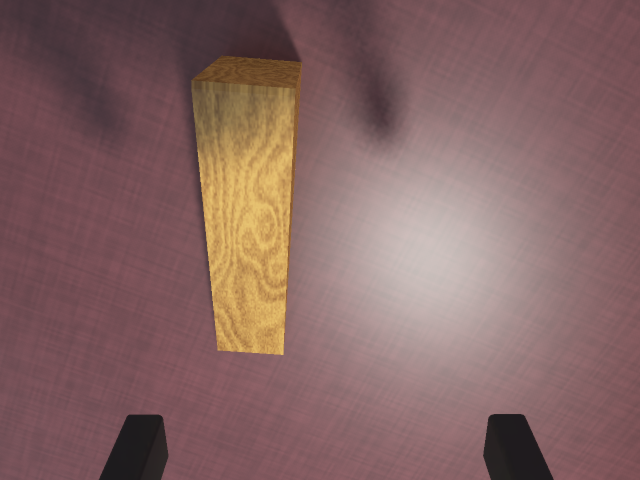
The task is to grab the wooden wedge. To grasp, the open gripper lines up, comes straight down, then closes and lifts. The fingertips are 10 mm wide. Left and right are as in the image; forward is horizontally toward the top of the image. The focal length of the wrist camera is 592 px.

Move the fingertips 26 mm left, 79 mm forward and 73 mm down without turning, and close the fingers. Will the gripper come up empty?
Yes
